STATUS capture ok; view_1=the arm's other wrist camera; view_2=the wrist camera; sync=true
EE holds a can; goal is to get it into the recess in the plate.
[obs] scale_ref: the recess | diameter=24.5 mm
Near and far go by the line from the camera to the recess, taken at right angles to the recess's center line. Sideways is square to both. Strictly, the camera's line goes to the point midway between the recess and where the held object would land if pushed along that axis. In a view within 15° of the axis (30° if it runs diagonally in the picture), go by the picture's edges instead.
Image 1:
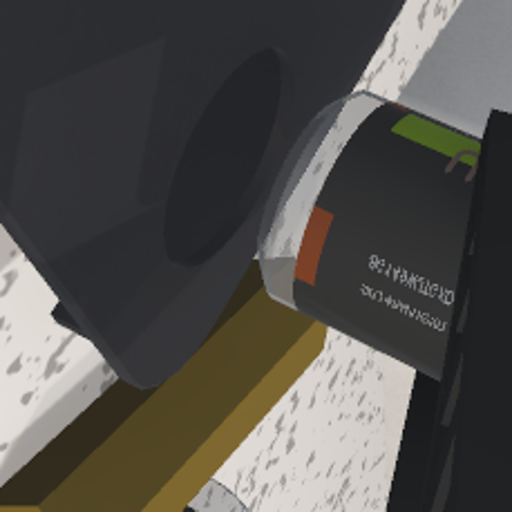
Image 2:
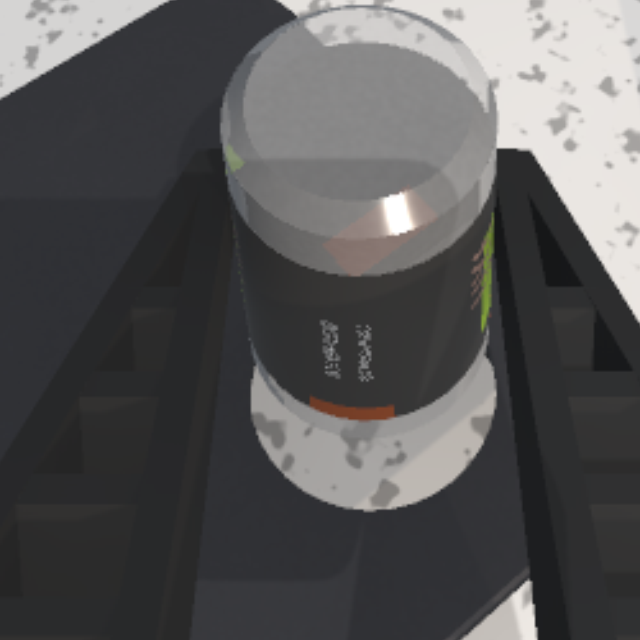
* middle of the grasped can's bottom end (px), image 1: (307, 185)
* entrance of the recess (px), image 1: (233, 156)
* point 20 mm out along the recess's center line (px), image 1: (398, 231)
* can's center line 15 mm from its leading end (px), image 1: (434, 244)
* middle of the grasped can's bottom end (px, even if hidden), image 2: (369, 329)
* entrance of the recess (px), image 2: (372, 382)
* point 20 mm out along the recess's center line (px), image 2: (365, 272)
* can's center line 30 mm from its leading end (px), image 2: (360, 143)
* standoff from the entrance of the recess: 8.8 mm
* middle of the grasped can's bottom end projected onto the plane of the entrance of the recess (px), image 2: (372, 375)
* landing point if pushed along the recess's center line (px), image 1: (236, 154)
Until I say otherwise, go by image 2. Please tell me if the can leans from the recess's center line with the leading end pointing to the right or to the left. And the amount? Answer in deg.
0 deg
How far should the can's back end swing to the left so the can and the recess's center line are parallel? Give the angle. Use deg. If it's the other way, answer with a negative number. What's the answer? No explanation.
0
